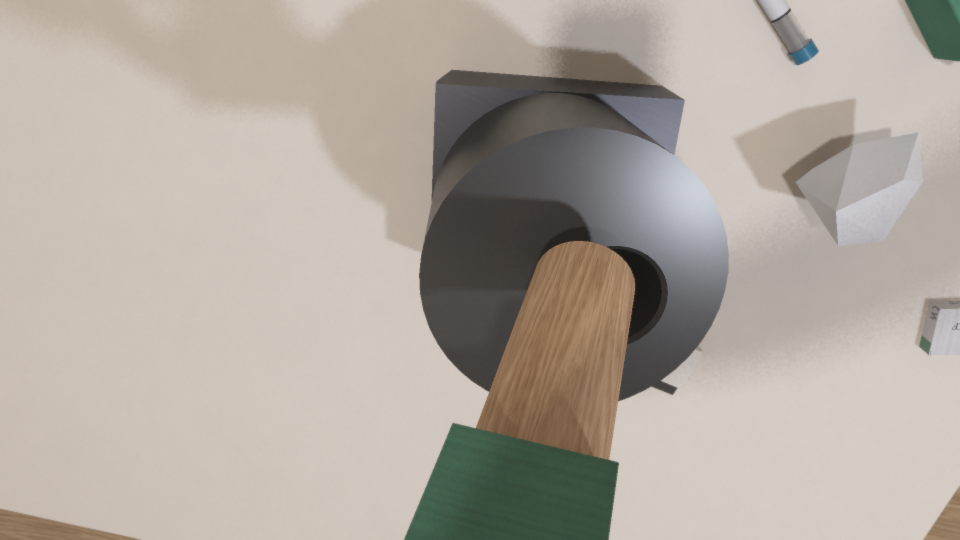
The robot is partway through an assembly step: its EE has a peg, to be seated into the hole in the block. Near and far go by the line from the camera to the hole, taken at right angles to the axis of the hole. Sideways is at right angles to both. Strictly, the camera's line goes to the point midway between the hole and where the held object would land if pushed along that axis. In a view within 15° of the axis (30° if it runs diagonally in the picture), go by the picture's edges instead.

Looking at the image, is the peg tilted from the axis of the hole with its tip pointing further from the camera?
No
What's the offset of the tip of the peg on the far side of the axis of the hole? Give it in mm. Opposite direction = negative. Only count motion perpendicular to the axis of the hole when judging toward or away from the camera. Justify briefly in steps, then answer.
Tip at (584, 279), hole at (610, 299)
Gap along the axis ≈ 16.0 mm
Pushed straight in, it lands at (576, 259)
Its miss has a component of 49.8 px nearer to the camera
Scale that way ≈ 2.7 px/mm
Offset = 49.8 / 2.7 = 18.4 mm
Answer: -18.4
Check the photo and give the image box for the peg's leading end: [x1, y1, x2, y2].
[542, 243, 628, 313]
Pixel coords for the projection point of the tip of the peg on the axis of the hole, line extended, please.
(621, 321)
